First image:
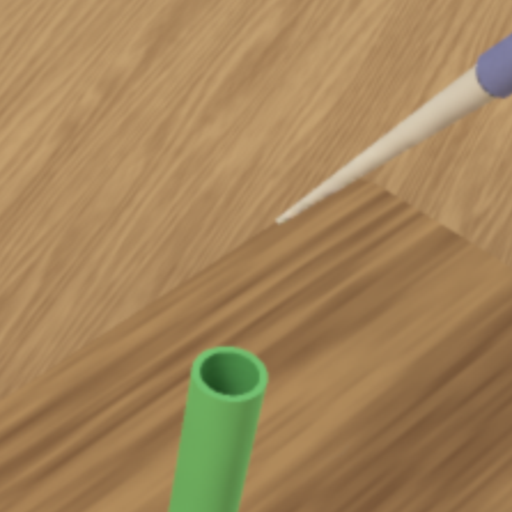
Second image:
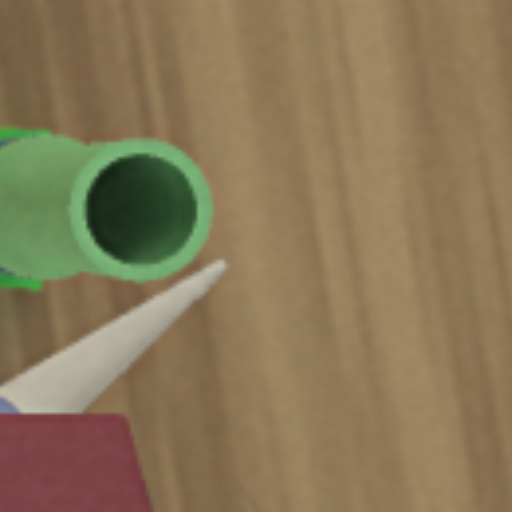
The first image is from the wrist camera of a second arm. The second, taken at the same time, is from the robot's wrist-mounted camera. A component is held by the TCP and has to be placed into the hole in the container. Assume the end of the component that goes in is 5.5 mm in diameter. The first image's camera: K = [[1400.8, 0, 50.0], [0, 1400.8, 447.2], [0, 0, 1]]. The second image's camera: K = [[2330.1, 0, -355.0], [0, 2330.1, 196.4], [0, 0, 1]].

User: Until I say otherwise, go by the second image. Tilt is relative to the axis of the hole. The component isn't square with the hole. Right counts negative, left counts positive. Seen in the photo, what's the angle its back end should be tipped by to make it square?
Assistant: -31°
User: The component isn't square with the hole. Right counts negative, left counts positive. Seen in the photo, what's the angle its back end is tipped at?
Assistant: 31°
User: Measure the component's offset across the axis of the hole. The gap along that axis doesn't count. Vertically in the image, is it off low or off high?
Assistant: Low
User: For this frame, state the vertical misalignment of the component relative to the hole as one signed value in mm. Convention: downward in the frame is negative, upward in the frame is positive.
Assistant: -4.6 mm
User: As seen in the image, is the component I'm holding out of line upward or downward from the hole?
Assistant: downward
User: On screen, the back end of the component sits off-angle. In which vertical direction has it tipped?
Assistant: Down
